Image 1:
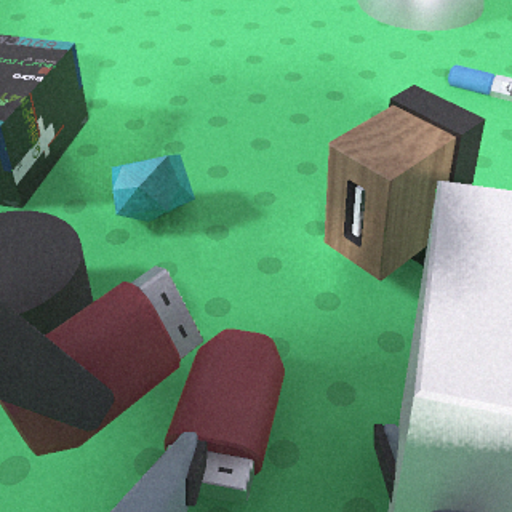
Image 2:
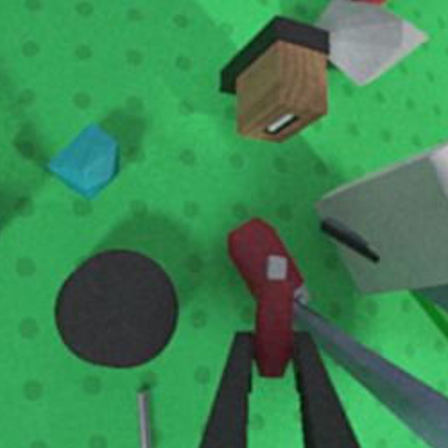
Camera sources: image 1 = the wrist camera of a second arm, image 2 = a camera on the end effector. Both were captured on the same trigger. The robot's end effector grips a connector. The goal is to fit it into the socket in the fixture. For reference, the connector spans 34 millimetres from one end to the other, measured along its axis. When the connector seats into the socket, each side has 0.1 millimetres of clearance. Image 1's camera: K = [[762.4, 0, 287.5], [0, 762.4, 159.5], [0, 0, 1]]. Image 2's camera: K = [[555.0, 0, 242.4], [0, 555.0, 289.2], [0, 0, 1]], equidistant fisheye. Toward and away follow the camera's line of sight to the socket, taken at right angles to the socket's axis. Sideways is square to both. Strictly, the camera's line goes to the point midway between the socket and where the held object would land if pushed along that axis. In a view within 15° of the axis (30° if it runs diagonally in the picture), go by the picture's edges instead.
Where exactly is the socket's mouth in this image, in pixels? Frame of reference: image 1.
(354, 214)
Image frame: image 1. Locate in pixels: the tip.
(180, 303)
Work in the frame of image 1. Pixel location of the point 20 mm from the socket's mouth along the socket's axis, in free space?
(287, 259)
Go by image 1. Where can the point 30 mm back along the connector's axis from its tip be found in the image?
(36, 410)
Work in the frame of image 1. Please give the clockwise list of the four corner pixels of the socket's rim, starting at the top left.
(347, 178), (366, 189), (361, 248), (343, 236)
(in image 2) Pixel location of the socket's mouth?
(280, 125)
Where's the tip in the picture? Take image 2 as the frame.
(276, 259)
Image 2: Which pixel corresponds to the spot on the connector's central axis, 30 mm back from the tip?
(271, 363)
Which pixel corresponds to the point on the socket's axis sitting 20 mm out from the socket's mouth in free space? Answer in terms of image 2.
(281, 184)
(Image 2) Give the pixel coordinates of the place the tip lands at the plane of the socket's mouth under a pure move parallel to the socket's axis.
(274, 120)
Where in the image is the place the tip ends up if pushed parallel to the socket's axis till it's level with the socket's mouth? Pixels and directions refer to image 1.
(342, 197)
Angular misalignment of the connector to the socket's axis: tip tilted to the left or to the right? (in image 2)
right
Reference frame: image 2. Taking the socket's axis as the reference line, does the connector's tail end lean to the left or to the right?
left
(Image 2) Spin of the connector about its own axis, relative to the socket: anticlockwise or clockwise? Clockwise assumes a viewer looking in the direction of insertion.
anticlockwise
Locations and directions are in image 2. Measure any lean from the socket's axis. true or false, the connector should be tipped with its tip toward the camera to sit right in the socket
false
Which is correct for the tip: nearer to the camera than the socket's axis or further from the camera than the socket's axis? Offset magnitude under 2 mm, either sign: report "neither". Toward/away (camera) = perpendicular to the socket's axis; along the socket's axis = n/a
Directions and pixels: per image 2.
nearer
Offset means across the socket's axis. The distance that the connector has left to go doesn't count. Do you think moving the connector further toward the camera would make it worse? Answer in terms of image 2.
Yes
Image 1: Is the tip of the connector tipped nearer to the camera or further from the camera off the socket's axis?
nearer
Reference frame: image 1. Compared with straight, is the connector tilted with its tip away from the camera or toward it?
It's tilted with its tip toward the camera.
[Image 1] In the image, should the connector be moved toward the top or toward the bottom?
Bottom
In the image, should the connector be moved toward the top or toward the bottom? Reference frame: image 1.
Bottom
